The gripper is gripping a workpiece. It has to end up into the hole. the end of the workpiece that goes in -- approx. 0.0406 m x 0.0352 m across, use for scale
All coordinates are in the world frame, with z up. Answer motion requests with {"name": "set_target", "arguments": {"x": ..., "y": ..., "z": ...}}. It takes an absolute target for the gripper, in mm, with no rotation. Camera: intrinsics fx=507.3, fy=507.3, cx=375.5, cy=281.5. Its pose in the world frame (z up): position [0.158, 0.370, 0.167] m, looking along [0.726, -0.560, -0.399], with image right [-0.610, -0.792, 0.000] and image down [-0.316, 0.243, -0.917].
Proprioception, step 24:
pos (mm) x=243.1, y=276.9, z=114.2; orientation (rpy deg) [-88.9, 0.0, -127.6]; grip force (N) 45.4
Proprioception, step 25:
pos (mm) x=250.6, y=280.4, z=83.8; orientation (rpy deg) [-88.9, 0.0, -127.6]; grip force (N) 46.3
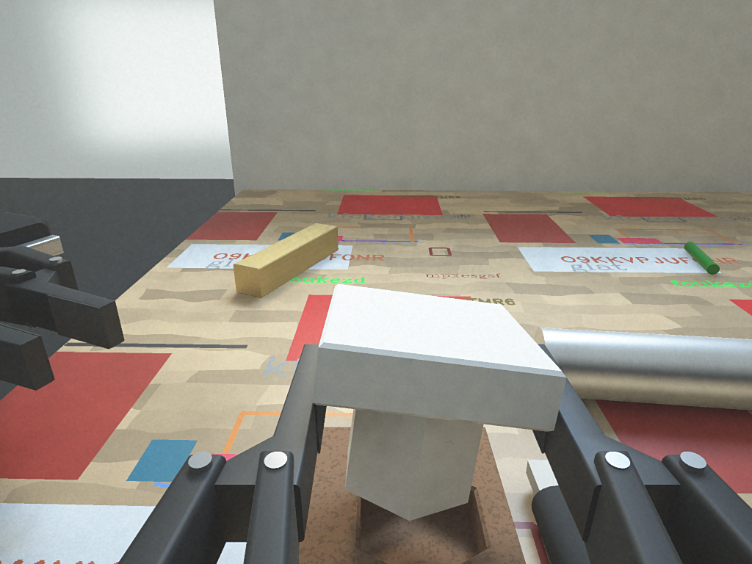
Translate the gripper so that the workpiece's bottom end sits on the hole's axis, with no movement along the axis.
{"name": "set_target", "arguments": {"x": 244.5, "y": 278.9, "z": 83.8}}
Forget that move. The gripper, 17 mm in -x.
{"name": "set_target", "arguments": {"x": 233.6, "y": 280.4, "z": 83.8}}
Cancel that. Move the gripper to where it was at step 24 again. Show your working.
Now at x=250.6, y=280.4, z=83.8
Move by x=-7.5, y=-3.5, z=30.4
x: 250.6 - 7.5 = 243.1
y: 280.4 - 3.5 = 276.9
z: 83.8 + 30.4 = 114.2
Answer: {"name": "set_target", "arguments": {"x": 243.1, "y": 276.9, "z": 114.2}}
